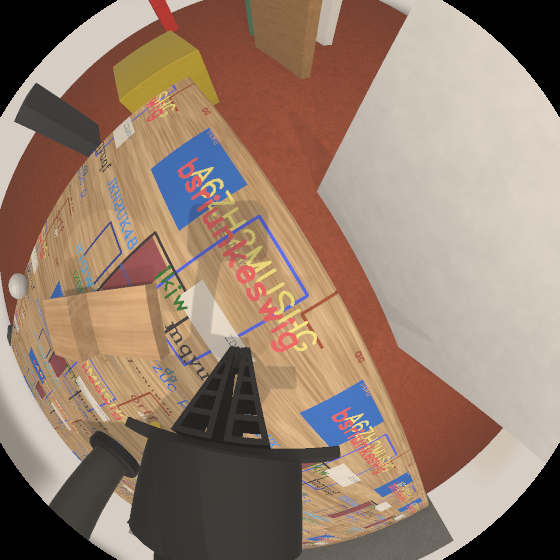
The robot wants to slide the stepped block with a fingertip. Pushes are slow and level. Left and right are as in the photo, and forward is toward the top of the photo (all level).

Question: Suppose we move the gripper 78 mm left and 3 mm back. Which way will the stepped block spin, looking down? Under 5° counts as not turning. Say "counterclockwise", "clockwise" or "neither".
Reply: neither
